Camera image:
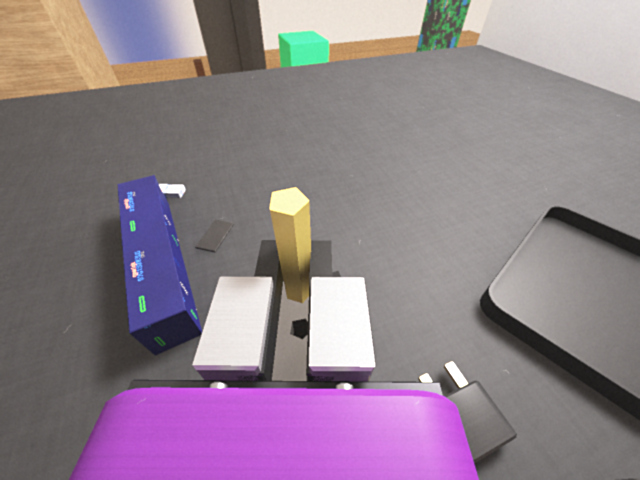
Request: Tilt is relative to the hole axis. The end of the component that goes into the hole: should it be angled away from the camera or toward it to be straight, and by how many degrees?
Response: Toward the camera, 3°
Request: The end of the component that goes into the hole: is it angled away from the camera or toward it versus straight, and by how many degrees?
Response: Away from the camera, 3°
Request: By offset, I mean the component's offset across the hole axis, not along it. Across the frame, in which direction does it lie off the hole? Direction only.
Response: right
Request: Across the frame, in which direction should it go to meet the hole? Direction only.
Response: left
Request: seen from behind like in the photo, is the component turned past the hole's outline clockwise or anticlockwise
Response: anticlockwise
